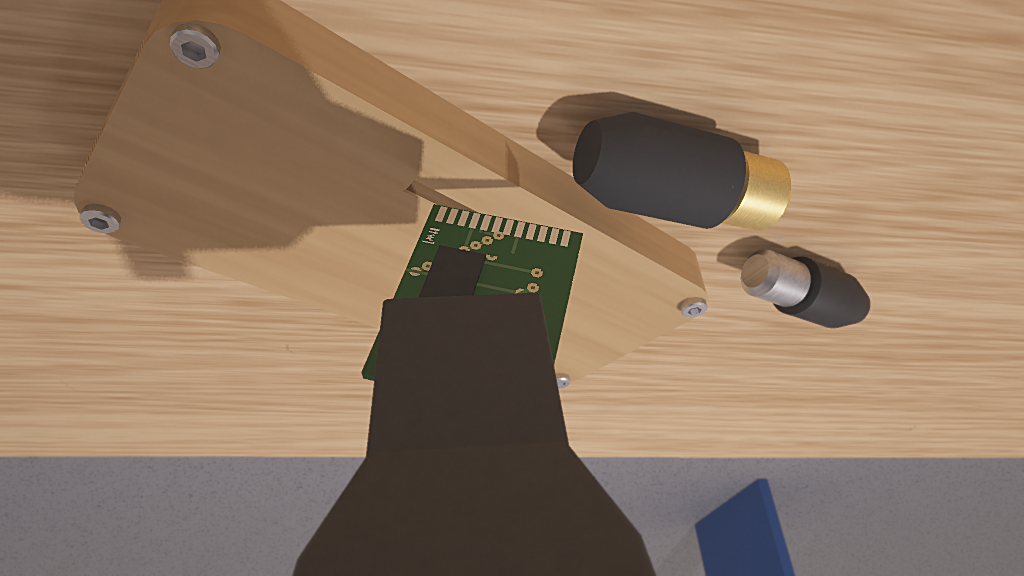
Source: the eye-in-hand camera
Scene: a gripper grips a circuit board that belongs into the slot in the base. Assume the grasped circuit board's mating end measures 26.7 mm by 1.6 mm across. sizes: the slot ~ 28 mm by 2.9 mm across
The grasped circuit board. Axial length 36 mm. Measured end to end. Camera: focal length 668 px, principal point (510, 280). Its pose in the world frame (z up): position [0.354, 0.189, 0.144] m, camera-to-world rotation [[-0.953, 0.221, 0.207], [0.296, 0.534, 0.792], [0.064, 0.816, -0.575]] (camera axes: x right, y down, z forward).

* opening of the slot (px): (471, 216)
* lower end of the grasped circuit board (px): (507, 220)
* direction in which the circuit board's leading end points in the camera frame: [0.22, -0.75, 0.62]
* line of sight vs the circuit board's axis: 47°
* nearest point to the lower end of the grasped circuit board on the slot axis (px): (472, 252)
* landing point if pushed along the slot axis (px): (504, 184)

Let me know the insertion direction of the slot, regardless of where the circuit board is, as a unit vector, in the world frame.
[0.00, 0.00, -1.00]

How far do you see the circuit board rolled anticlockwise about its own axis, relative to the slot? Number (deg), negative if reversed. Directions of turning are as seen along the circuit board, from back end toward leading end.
39

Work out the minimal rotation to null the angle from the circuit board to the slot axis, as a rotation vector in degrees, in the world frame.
[-9, -15, 0]

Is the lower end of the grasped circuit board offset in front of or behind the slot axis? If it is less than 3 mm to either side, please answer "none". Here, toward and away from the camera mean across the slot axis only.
in front

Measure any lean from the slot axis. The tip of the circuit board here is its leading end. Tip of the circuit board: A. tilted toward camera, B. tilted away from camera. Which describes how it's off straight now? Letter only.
B

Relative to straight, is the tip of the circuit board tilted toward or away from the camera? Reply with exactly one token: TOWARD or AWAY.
AWAY

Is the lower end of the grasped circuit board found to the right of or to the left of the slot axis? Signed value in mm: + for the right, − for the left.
6.6

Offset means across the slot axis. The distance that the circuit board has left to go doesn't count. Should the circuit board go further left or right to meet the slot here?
left

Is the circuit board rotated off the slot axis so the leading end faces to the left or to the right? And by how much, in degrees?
right, 17°

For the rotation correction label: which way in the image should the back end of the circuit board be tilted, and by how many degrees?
Right, 17°
